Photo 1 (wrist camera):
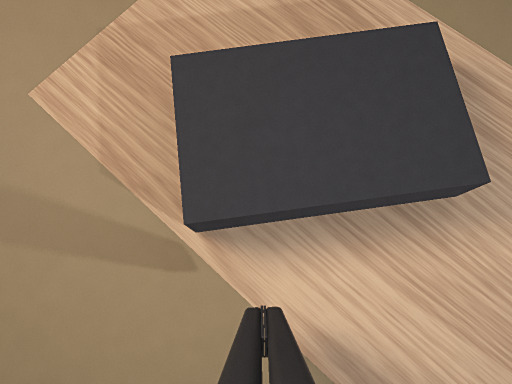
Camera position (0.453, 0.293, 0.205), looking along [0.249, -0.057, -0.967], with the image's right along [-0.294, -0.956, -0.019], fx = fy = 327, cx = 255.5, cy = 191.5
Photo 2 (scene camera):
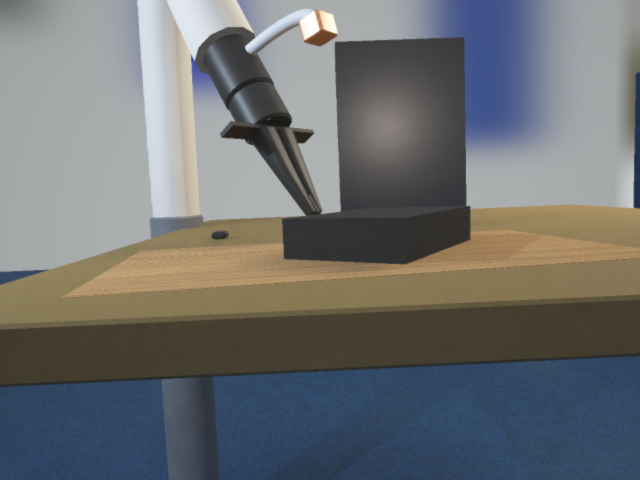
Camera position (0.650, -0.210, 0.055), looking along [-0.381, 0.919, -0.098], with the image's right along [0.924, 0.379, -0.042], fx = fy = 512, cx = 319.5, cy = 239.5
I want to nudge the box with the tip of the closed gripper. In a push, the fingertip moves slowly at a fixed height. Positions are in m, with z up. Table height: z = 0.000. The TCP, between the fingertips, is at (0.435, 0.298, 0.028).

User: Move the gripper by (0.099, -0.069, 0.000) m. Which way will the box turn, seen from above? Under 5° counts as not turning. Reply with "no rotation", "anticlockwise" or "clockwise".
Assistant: no rotation

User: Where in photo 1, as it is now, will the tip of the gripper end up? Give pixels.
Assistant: (323, 109)

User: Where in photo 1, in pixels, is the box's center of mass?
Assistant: (315, 127)

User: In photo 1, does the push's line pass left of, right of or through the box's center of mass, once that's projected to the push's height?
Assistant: Through it

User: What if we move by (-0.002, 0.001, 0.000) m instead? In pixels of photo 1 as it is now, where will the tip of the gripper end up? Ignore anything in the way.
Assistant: (262, 319)
